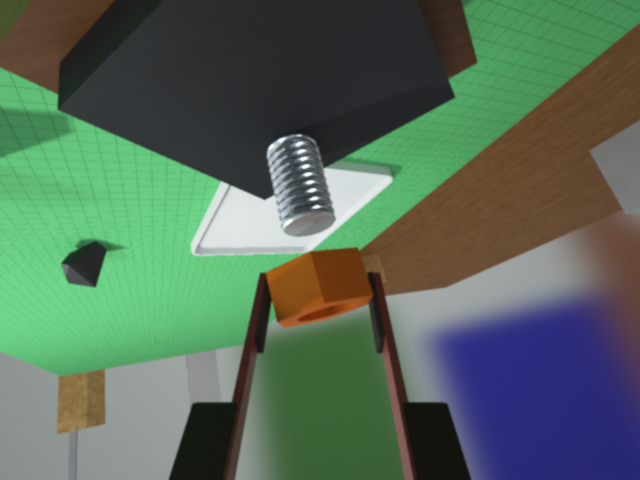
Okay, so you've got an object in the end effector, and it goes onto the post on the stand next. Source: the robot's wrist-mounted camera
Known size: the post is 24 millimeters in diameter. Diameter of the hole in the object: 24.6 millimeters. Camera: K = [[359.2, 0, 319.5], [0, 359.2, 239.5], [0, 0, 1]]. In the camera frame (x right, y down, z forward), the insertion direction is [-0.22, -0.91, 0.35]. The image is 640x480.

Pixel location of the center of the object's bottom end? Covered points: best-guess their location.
[313, 266]

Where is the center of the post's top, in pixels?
[309, 226]

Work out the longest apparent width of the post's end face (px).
52

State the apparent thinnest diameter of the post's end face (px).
20

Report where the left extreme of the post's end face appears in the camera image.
[284, 231]

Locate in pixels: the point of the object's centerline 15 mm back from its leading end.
[322, 300]

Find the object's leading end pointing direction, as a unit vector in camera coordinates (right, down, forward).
[-0.26, -0.90, 0.34]

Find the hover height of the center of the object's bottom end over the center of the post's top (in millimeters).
14.5

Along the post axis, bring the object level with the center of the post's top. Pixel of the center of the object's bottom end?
[306, 236]

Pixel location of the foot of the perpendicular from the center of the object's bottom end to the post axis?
[316, 258]

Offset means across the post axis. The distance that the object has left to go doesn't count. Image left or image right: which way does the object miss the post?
Image left

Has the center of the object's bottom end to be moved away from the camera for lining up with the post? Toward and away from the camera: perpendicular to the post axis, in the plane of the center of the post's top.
No

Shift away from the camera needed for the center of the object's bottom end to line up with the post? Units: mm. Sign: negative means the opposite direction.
-10.6

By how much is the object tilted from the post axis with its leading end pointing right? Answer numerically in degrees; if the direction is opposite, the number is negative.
-3
